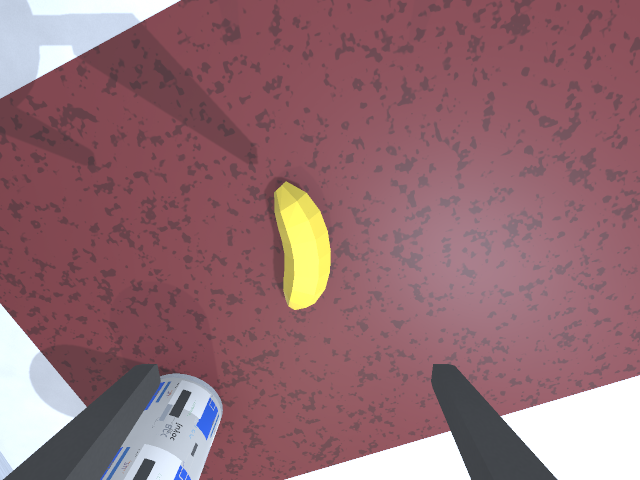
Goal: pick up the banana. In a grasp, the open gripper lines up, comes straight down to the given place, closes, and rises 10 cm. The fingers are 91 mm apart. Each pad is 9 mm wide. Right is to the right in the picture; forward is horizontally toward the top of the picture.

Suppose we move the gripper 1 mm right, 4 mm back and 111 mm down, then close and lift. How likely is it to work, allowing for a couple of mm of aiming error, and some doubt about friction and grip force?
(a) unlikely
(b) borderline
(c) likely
b
